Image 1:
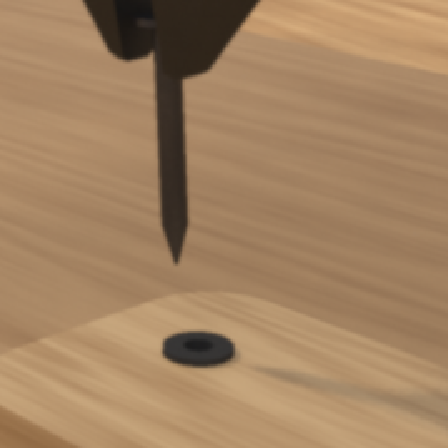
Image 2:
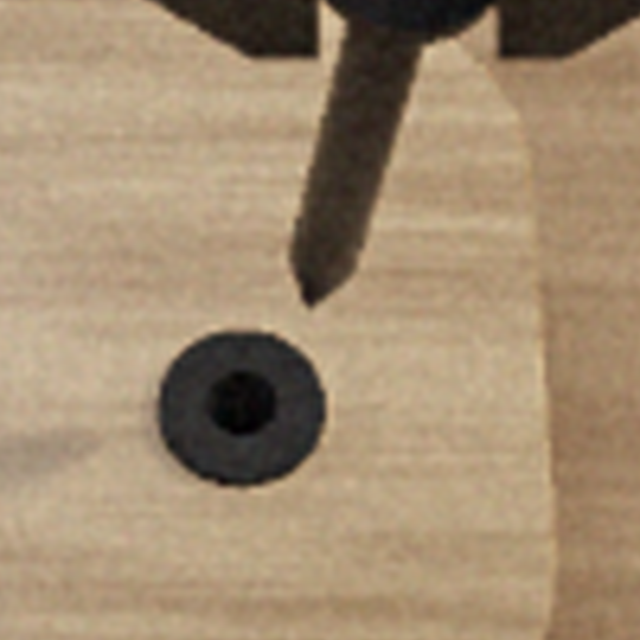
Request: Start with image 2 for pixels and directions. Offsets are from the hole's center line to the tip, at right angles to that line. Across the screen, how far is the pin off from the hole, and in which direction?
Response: 4 mm to the right
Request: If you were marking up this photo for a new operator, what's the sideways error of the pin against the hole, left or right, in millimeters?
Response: Right, 4 mm
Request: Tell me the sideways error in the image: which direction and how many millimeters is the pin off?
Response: Right, 4 mm
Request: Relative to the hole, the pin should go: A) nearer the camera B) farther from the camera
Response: A
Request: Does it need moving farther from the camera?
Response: No.
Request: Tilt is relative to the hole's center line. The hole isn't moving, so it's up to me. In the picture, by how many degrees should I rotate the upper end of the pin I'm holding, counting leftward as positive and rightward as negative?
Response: 5.0°
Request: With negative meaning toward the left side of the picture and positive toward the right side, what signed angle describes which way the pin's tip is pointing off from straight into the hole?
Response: -5.0°
